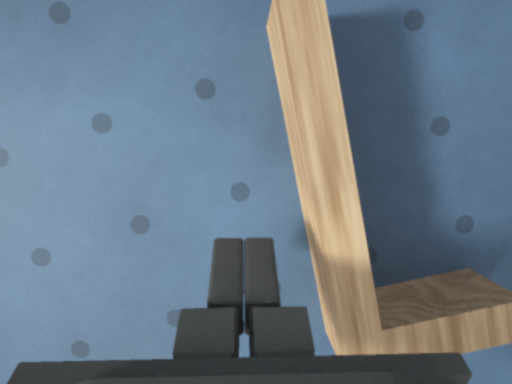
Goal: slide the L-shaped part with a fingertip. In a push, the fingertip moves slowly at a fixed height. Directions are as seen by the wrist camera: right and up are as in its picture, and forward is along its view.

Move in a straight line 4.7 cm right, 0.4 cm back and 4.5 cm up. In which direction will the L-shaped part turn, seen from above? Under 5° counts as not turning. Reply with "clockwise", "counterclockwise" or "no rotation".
clockwise

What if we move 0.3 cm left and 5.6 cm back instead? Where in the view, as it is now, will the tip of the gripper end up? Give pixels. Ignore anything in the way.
(217, 305)

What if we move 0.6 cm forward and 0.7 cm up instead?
(244, 230)

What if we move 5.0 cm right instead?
(389, 253)

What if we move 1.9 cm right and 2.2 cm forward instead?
(292, 244)
